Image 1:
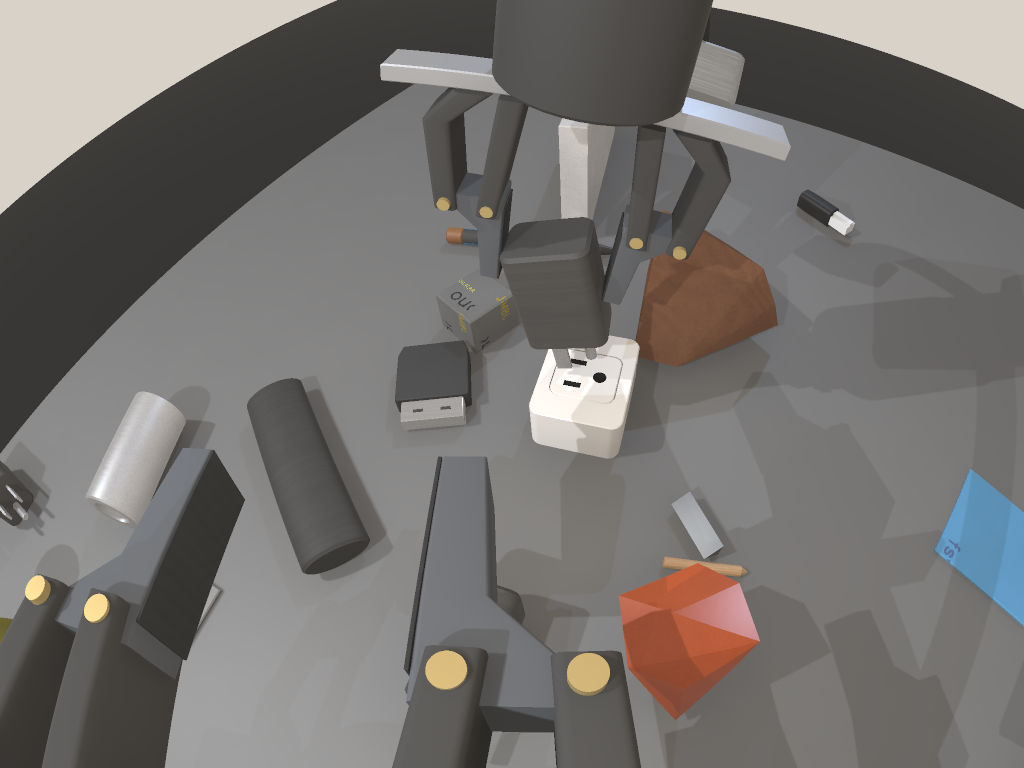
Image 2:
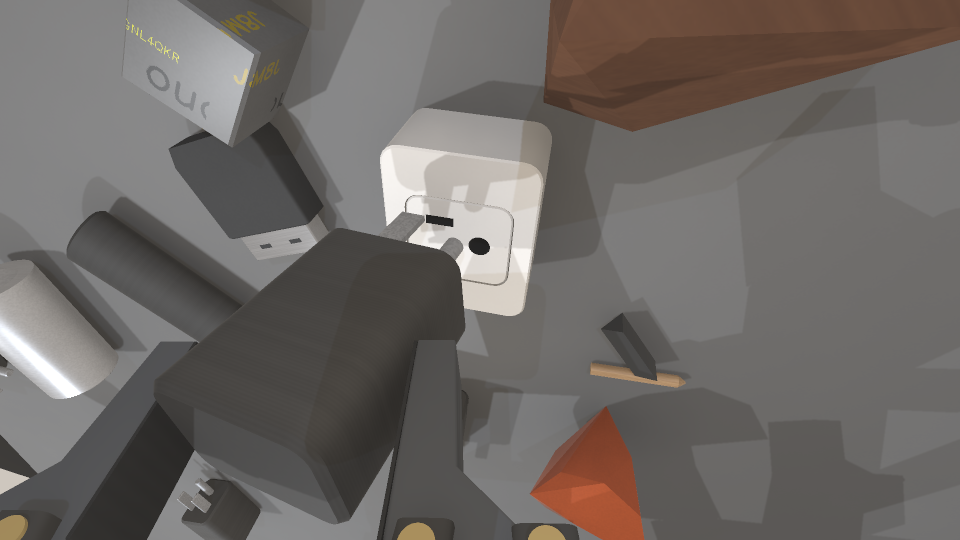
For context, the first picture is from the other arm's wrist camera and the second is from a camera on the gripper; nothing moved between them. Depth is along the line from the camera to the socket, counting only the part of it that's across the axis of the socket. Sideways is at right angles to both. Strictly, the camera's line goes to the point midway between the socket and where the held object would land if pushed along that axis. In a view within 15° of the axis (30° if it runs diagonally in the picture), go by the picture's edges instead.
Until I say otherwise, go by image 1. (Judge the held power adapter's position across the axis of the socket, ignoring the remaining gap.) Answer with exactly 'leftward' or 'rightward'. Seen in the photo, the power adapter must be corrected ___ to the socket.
rightward
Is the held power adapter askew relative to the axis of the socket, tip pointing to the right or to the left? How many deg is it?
Right, 11°
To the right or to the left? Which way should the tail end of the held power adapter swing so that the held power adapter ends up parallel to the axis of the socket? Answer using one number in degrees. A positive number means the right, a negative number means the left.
11
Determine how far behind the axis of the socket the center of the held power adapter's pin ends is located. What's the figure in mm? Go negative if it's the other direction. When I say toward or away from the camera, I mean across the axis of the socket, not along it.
5.3
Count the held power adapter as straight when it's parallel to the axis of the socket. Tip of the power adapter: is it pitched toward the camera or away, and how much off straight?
Toward, 3°
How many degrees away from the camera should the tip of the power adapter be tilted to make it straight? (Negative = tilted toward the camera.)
3°
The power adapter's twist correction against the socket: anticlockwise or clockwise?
The twist correction is clockwise.
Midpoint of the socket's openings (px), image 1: (586, 375)
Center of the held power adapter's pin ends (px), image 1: (578, 356)
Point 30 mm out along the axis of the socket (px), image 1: (588, 328)
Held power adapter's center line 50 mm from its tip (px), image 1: (555, 267)
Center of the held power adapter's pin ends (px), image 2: (435, 240)
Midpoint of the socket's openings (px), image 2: (458, 243)
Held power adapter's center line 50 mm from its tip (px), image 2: (307, 389)
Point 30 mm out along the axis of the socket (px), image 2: (425, 322)
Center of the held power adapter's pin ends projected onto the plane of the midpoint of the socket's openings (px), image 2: (441, 226)
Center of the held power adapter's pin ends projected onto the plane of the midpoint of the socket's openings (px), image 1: (578, 365)
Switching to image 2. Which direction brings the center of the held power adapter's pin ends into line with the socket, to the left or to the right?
Right
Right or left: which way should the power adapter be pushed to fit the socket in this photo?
It should be pushed to the right.
